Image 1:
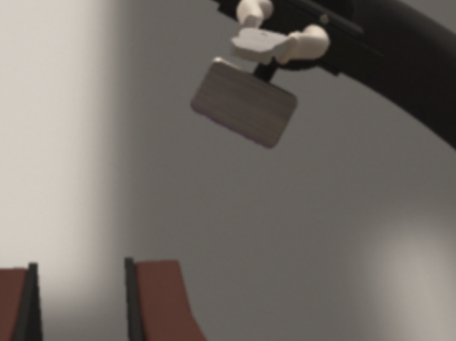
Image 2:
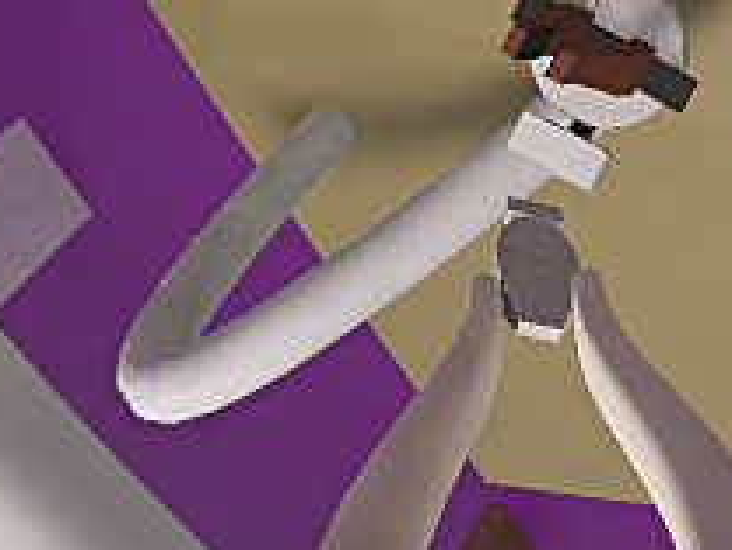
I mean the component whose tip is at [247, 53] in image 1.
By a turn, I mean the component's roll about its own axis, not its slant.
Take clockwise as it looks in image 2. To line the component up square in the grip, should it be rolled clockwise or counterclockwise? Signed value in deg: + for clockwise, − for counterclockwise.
-16
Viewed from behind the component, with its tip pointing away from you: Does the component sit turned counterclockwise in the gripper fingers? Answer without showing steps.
no
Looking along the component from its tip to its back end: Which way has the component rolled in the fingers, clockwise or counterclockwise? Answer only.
counterclockwise
